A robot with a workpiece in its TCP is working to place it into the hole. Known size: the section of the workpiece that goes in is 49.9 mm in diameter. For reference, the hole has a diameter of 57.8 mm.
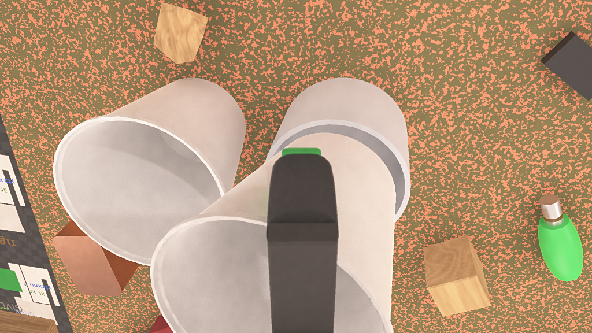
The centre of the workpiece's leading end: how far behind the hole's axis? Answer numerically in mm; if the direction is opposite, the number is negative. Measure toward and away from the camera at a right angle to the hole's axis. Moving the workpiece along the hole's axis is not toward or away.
-4.8
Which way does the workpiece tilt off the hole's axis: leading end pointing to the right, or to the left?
Right
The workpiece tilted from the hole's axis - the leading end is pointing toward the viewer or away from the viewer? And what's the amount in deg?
1° toward
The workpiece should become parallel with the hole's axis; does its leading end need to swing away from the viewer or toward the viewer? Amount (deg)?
1° away
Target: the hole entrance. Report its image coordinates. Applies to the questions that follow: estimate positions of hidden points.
[334, 186]
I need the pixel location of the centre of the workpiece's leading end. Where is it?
[332, 188]
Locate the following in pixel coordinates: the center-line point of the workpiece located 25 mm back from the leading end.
[312, 226]
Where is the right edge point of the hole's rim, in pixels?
[403, 199]
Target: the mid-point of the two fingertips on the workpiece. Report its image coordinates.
[301, 265]
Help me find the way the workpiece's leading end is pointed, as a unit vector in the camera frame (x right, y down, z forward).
[0.34, -0.50, 0.80]
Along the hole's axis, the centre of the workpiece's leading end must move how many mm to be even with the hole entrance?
9.1 mm
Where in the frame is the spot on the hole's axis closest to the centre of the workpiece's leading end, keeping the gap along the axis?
[332, 198]
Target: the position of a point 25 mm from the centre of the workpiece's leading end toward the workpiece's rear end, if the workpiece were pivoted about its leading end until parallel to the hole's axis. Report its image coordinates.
[325, 228]
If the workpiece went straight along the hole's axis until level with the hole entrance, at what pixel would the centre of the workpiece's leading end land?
[335, 176]
